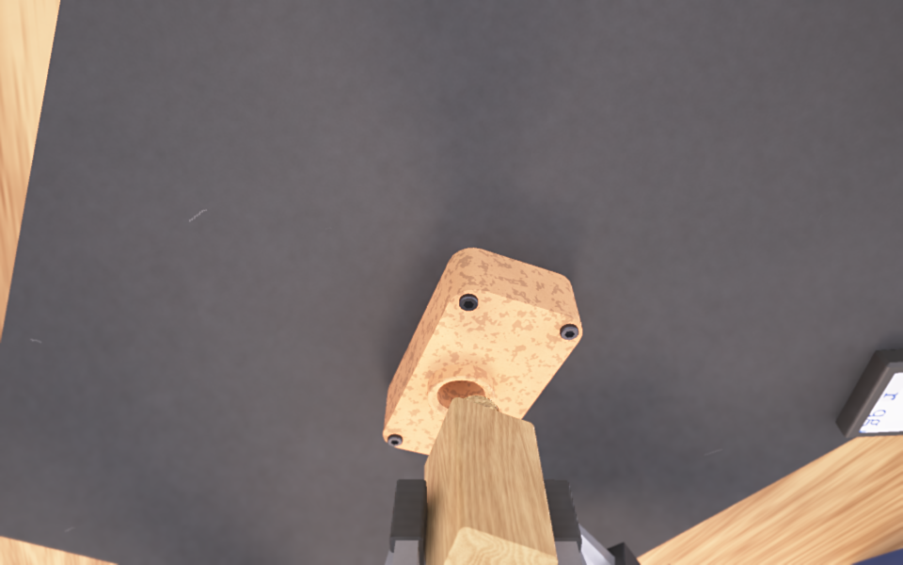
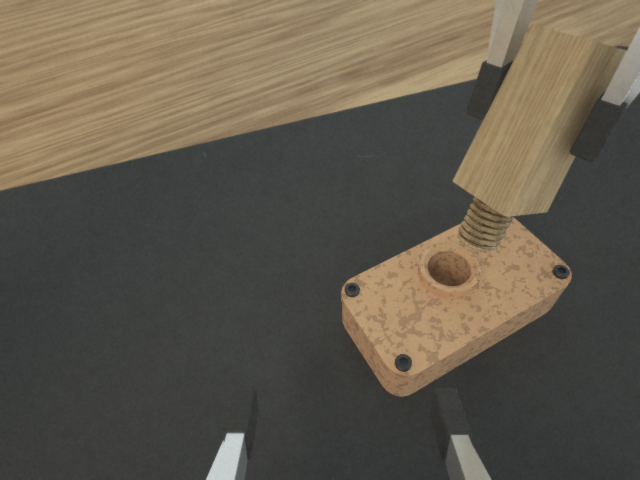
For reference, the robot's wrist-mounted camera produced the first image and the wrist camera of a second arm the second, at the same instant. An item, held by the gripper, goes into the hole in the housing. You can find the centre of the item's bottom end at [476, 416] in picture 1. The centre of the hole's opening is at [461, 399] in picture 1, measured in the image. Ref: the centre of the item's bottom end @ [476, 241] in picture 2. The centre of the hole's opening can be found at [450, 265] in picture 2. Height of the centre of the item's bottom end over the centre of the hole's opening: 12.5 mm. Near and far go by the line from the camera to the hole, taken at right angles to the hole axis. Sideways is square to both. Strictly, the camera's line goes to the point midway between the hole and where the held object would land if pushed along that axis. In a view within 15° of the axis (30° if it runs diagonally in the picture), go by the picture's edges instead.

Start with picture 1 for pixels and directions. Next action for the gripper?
Swing the item's rear end 26° away from the camera, pivoting on its tip. Move the item 4.9 mm left and 6.8 mm away from the camera. Then push it straight in.
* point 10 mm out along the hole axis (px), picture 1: [461, 423]
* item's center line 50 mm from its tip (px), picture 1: [484, 512]
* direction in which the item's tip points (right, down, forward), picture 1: [0.00, -0.24, 0.97]
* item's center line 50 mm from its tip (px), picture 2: [541, 113]
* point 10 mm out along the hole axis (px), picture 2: [454, 250]
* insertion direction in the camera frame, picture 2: [0.06, 0.62, 0.78]
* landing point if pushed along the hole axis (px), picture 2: [469, 260]
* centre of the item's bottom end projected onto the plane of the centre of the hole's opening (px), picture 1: [474, 386]
